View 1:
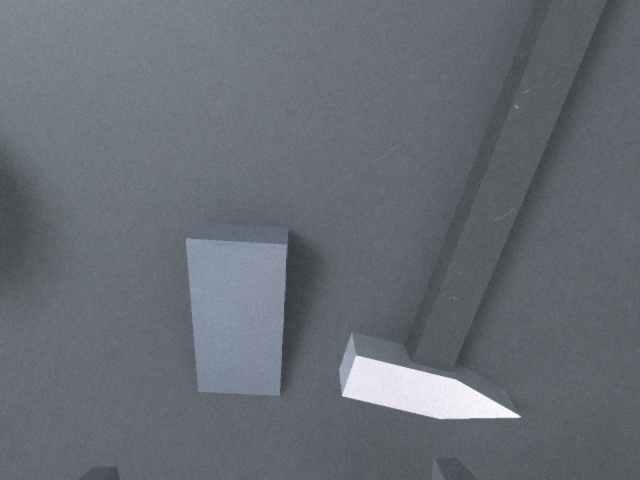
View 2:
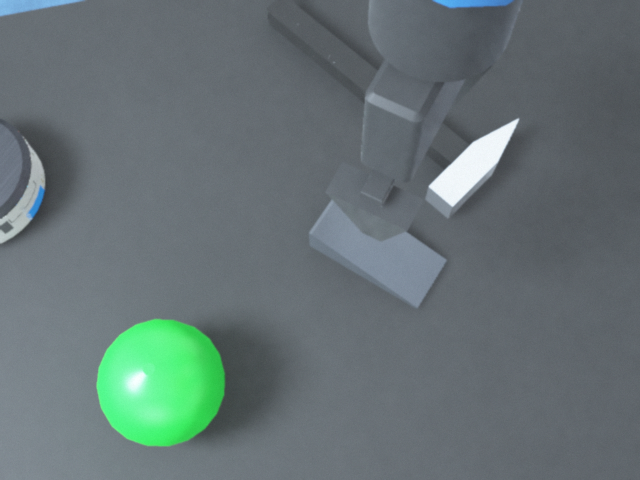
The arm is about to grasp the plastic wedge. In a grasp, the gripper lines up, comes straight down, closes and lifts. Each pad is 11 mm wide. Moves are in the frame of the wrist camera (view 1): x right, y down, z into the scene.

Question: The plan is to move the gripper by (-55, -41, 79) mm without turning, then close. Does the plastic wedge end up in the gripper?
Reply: No

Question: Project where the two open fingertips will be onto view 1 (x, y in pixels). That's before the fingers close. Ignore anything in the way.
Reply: (66, 291) and (260, 288)

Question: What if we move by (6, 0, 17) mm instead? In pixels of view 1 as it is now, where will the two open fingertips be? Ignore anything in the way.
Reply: (164, 452) and (440, 445)

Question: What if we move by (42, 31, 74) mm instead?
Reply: (294, 468) and (491, 463)

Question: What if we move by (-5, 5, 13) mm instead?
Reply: (121, 473) and (404, 466)
